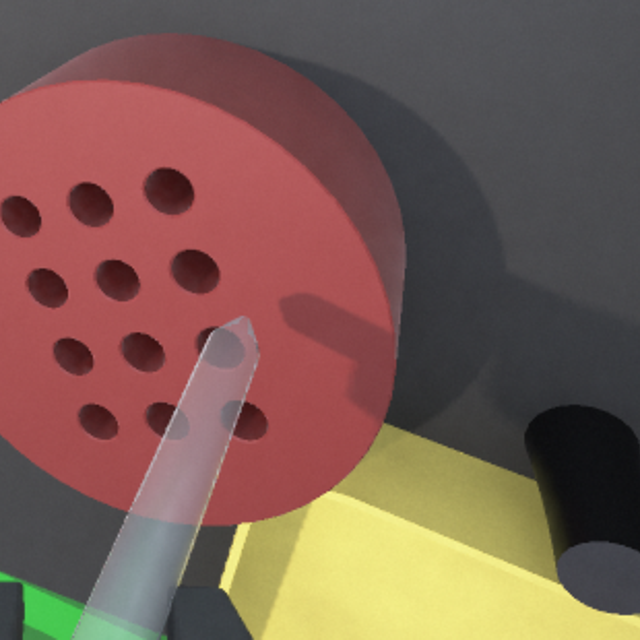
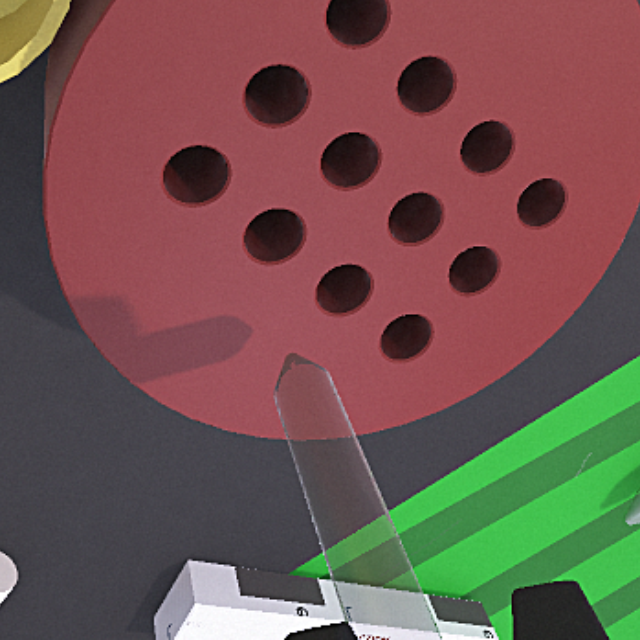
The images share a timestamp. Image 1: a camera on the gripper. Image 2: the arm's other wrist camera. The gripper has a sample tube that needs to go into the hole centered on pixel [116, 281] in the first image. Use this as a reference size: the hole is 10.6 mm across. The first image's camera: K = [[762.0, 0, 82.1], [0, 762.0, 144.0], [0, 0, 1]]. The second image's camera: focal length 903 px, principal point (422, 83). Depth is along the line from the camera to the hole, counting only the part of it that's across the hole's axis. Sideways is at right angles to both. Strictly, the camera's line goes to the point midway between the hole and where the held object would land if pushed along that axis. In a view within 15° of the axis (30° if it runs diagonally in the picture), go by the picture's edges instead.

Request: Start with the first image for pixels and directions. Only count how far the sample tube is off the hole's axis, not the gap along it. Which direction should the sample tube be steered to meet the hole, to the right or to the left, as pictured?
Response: It should be steered to the left.
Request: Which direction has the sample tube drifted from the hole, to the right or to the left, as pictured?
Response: It has drifted to the right.
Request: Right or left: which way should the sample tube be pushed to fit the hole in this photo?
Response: It should be pushed to the left.
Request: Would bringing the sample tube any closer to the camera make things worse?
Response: Yes
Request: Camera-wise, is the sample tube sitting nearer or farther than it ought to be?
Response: nearer
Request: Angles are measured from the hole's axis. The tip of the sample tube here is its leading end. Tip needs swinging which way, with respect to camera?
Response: Away from the camera.
